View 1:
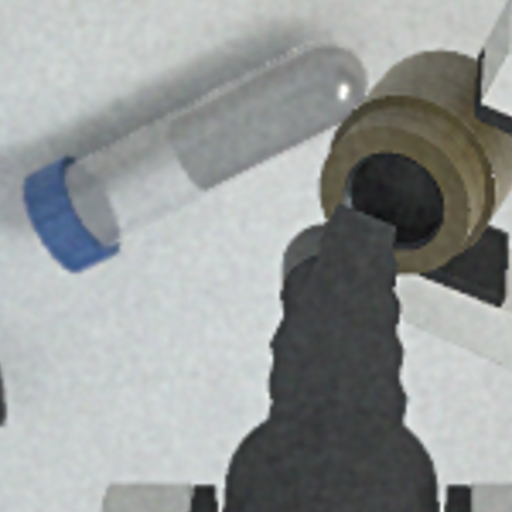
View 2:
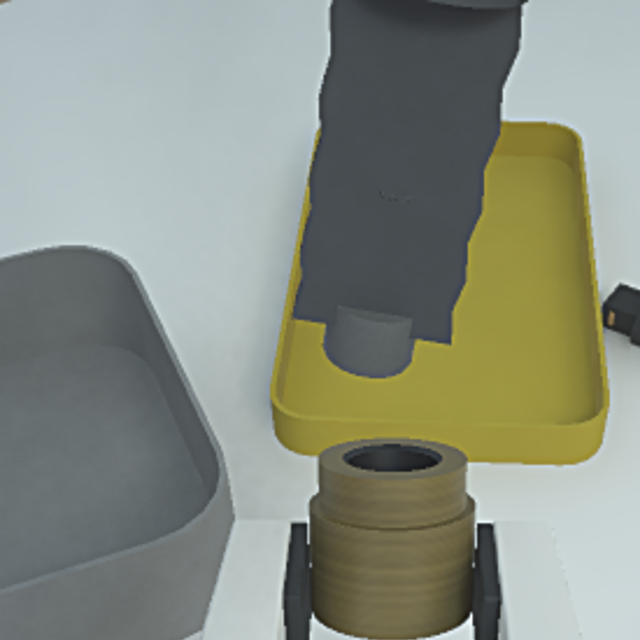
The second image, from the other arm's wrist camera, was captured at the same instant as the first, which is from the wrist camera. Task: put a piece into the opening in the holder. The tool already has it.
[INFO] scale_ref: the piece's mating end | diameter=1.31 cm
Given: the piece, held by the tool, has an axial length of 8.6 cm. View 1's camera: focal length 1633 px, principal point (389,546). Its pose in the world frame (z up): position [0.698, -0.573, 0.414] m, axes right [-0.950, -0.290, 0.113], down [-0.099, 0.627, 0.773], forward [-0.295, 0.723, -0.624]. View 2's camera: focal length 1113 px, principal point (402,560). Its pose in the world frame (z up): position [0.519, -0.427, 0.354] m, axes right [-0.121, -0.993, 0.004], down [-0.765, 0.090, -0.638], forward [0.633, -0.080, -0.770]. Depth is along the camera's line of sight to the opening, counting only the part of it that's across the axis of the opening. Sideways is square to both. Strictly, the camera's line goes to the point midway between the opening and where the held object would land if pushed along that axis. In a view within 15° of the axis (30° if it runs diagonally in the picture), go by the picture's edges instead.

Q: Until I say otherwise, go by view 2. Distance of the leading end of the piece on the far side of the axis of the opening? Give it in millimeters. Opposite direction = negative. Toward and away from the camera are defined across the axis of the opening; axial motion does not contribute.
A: 2
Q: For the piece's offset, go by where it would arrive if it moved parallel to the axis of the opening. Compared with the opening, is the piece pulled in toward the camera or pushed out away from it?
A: Pushed out
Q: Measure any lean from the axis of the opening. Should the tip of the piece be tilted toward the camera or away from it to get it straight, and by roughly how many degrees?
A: Toward the camera, 19°
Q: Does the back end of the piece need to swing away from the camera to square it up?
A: Yes
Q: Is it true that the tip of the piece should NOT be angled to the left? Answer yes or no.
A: yes
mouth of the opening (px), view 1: (393,202)
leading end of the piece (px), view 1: (331,264)
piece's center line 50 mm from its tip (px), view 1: (331,486)
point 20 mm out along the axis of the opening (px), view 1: (341,270)
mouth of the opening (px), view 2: (392,457)
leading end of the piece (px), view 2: (366,354)
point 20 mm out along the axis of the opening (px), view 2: (393,321)
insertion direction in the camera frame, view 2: [-0.01, 0.93, 0.36]
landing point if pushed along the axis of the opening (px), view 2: (367,453)
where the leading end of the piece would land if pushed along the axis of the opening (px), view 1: (369,215)
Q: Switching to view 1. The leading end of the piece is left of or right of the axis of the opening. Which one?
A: left
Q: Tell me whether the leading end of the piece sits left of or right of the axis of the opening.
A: left
